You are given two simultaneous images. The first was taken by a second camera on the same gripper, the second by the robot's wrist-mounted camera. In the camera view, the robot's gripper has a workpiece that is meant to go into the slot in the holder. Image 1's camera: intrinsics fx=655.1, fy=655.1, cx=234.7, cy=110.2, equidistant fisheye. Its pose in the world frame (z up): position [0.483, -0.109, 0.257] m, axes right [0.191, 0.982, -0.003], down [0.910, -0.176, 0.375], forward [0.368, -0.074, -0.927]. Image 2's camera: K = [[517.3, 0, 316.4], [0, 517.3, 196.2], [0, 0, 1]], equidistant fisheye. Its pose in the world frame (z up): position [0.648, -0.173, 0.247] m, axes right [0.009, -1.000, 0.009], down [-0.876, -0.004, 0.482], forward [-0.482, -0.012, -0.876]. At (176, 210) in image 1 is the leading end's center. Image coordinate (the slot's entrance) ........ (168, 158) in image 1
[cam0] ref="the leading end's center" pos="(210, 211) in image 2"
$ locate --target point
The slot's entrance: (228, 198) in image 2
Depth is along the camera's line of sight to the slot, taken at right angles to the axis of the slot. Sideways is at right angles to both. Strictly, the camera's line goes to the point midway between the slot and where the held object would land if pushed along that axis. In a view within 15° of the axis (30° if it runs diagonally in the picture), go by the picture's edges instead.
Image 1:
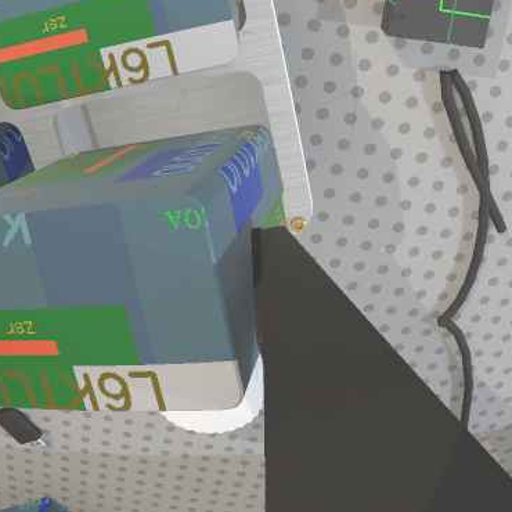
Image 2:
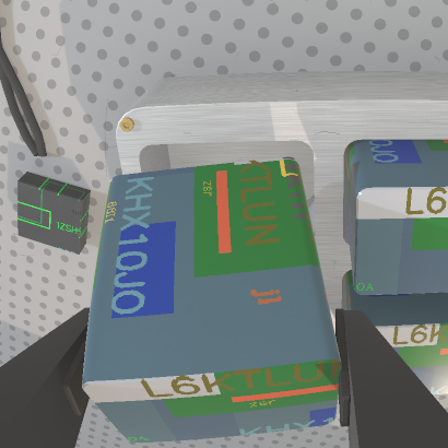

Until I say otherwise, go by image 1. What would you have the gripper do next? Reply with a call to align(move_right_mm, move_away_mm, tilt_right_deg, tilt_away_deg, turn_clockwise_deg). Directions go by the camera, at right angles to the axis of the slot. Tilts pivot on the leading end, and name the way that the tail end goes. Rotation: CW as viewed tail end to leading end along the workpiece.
align(-4.6, -4.7, 14, 11, 0)
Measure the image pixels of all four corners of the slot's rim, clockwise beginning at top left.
(48, 111), (257, 67), (286, 202), (92, 236)
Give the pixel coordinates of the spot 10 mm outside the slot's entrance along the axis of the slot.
(165, 174)
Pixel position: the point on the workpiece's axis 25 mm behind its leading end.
(144, 241)
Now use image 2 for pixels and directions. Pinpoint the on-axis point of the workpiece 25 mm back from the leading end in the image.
(212, 275)
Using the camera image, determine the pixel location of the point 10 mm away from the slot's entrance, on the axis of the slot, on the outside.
(223, 212)
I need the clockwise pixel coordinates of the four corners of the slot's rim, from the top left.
(136, 145), (313, 140), (315, 247), (156, 248)
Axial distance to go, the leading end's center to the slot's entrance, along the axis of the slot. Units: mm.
19.6 mm
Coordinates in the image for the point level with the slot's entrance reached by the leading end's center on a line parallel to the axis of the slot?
(219, 182)
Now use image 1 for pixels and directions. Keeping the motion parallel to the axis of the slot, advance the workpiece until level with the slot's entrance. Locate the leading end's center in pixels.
(181, 175)
